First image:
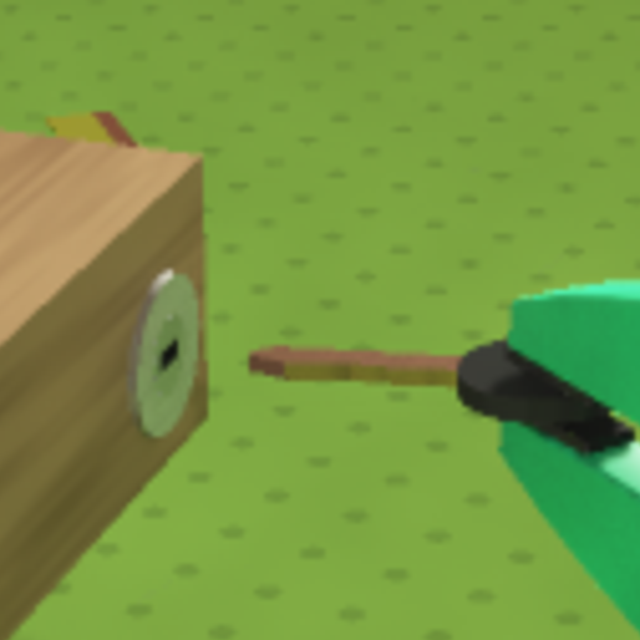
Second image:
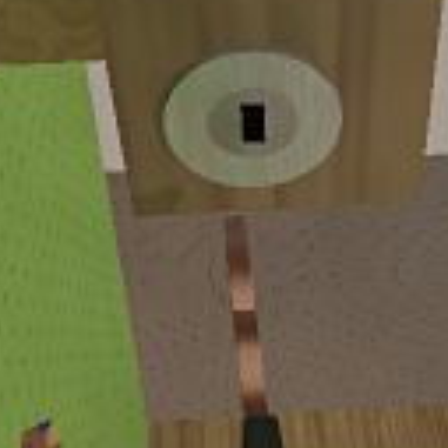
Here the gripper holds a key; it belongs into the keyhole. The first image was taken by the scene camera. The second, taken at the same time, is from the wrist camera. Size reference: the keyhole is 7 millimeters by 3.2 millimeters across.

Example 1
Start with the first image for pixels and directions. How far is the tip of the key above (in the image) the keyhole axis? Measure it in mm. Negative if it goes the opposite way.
0.9

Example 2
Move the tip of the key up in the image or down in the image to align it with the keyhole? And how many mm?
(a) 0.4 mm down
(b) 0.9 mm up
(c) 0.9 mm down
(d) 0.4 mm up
c

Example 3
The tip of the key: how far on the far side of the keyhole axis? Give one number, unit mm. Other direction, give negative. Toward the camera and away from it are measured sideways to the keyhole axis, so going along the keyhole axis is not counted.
9.7

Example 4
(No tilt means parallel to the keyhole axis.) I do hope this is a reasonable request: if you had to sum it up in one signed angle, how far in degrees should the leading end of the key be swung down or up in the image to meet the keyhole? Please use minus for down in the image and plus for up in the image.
+5°

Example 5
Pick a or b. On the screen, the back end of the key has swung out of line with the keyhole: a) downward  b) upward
b

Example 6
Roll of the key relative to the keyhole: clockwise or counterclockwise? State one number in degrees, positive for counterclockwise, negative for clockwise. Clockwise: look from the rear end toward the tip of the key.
-2

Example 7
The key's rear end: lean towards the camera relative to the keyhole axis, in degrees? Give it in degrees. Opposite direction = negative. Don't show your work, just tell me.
-3

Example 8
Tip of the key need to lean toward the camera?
No

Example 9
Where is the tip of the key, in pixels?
[250, 361]

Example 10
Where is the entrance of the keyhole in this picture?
[169, 355]

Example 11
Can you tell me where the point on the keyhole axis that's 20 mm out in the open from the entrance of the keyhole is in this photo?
[296, 374]

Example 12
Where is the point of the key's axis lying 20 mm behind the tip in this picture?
[380, 368]

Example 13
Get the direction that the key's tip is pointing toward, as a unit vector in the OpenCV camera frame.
[-0.93, -0.03, 0.35]

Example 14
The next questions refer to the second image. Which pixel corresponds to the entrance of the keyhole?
[253, 123]

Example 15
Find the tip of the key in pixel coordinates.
[233, 220]

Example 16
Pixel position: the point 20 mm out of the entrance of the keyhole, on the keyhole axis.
[259, 230]

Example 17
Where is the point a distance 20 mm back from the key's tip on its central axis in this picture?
[247, 344]

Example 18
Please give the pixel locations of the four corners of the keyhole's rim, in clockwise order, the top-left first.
[240, 104], [263, 103], [265, 142], [242, 143]

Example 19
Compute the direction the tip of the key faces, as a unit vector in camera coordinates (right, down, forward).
[-0.12, -0.79, 0.61]

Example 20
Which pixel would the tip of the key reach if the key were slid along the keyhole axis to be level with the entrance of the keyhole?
[231, 173]

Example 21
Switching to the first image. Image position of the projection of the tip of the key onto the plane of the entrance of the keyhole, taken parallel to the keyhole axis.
[192, 352]
